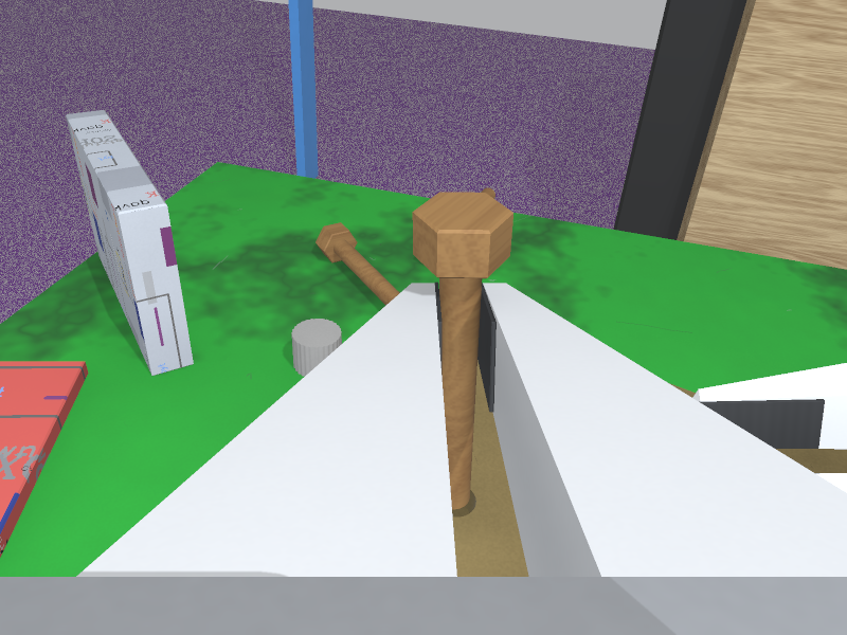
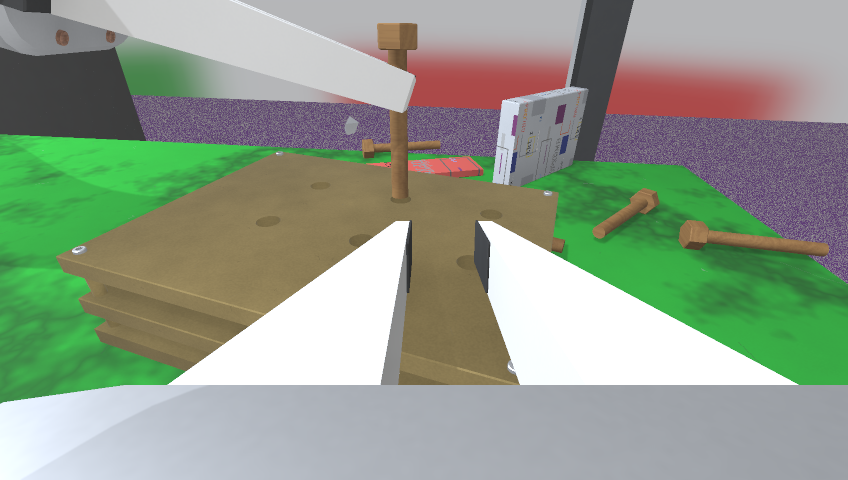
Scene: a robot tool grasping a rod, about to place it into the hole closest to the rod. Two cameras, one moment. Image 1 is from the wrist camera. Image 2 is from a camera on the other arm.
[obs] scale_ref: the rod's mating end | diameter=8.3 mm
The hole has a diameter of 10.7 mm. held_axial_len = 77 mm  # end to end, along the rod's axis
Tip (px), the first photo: [453, 495]
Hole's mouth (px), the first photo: [454, 499]
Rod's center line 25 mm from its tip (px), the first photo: [455, 421]
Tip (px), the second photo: [400, 195]
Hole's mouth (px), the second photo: [400, 199]
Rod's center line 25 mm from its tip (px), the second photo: [399, 147]
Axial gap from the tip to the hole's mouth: 1.6 mm
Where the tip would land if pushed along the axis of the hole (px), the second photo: [400, 198]
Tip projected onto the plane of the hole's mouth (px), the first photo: [452, 500]

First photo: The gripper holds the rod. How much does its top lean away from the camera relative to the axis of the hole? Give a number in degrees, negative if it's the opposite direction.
-1

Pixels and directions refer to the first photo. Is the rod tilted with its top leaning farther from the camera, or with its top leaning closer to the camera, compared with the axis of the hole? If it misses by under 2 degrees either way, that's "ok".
ok

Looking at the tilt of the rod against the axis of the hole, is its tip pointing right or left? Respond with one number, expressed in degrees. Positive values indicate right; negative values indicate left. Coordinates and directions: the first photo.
3

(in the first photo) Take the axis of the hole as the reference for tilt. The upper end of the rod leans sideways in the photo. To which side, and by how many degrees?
Left, 3°
